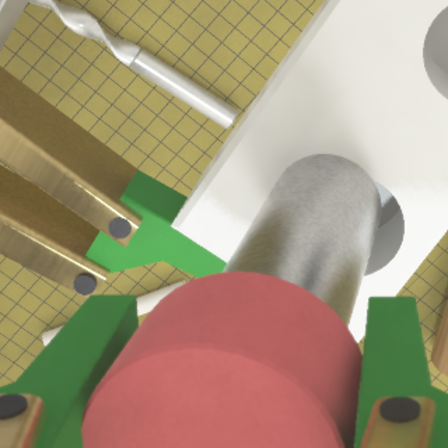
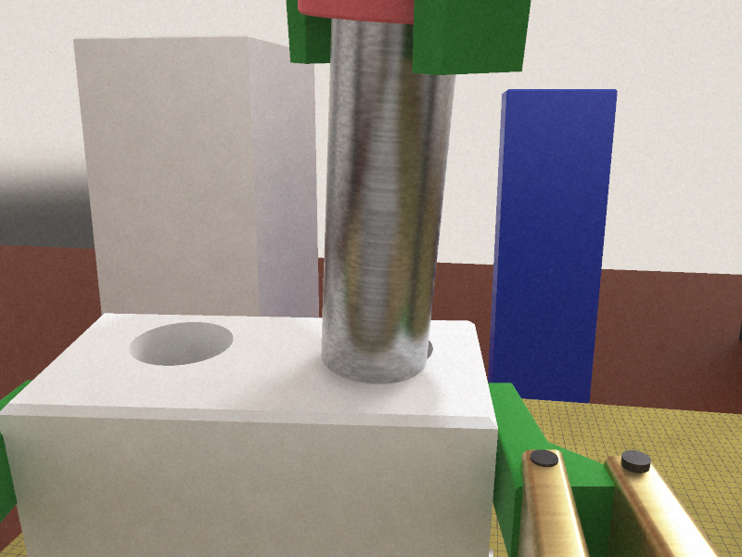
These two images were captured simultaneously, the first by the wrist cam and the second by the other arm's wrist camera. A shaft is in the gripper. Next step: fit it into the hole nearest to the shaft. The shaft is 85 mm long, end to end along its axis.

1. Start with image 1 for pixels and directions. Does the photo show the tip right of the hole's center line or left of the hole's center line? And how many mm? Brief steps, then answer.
Tip at (326, 206), hole at (349, 226)
Gap along the axis ≈ 1.1 mm
Pushed straight in, it lands at (327, 204)
Its miss has a component of 26.0 px left
Scale that way ≈ 5.04 px/mm
Offset = 26.0 / 5.04 = 5.2 mm
Answer: 5.2 mm left

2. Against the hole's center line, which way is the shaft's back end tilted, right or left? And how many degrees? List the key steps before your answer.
Tip at (326, 206)
50 mm back along its center line: (272, 327)
If it were straight, that would be at (299, 324)
The difference has a component of 25.7 px left
At about 6.65 px/mm, that's 25.7 / 6.65 = 3.9 mm
Its back end leans asin(3.9 / 50) = 4° that way, so its tip points right
Answer: 4° left

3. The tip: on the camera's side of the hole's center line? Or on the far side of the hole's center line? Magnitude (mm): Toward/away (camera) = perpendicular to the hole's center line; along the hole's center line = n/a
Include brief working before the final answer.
Image 1: tip at (326, 206), hole at (349, 226)
Image 2: tip at (373, 355), hole at (381, 346)
Let g be the gap along the axis, d the offset away from image 1's camera, and s the offset to the right in image 1
s ≈ -5.2 mm
In image 1 it looks -3.3 mm out along the axis: 0.38 g + 0.93 d + 0.03 s = -3.3
In image 2 it looks -1.7 mm out along the axis: 0.9 g + 0.17 d + 0.4 s = -1.7
Solving: g = 1.1 mm, d = -3.9 mm
Answer: 3.9 mm to the camera's side

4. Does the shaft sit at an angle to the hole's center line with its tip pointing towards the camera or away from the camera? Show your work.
If it were straight, the shaft would be seen about 21° from end-on
It's seen about 23° from end-on
Its back end leans 23 - 21 = 2° away from the camera, so its tip points towards the camera
Answer: towards
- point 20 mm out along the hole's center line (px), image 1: (342, 268)
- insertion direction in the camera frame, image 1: [0.01, -0.28, 0.96]
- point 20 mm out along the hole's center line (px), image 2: (382, 258)
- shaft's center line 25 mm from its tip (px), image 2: (381, 241)
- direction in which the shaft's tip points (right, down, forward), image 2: [-0.05, 0.91, 0.40]
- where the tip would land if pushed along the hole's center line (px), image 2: (373, 359)
